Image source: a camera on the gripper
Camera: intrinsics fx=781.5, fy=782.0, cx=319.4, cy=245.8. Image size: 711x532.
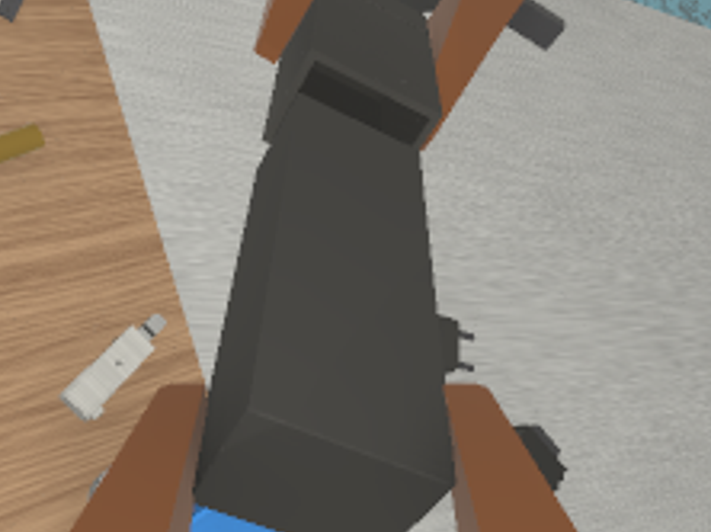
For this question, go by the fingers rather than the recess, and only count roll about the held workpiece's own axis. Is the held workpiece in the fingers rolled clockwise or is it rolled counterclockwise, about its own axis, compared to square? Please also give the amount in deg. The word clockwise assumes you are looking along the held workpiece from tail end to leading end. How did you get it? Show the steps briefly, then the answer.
Across its leading end, its midline runs from (276, 131) to (394, 186)
Square in the fingers, that would run from (270, 158) to (403, 160)
So it's rolled about 27° clockwise
So: clockwise, 27°
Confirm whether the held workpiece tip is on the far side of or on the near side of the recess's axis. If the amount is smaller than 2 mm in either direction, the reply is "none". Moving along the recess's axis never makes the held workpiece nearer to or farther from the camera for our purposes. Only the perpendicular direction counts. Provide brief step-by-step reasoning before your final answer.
Leading end at (337, 159), recess at (350, 128)
Gap along the axis ≈ 13.7 mm
Pushed straight in, it lands at (339, 124)
Its miss has a component of 2.9 px to the near side
Scale that way ≈ 4.44 px/mm
Offset = 2.9 / 4.44 = 0.7 mm
So: none
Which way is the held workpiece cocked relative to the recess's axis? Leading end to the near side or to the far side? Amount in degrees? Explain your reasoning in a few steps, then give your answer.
Leading end at (337, 159)
50 mm back along its center line: (326, 346)
If it were straight, that would be at (326, 346)
The difference has a component of 0.0 px to the near side
At about 5.35 px/mm, that's 0.0 / 5.35 = 0.0 mm
Its tail end leans asin(0.0 / 50) = 0° that way
So: 0°
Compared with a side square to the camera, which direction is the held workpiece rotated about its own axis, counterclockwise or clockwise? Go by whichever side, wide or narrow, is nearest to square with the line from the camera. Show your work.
Across its leading end, its midline runs from (276, 131) to (394, 186)
Square to the camera, that would run from (270, 155) to (403, 163)
So it's rolled about 25° clockwise
So: clockwise
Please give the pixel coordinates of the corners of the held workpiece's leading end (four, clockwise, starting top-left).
(298, 91), (419, 150), (371, 220), (256, 168)
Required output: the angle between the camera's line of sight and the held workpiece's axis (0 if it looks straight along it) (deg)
30°
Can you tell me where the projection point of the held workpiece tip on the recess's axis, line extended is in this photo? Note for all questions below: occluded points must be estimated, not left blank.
(349, 163)
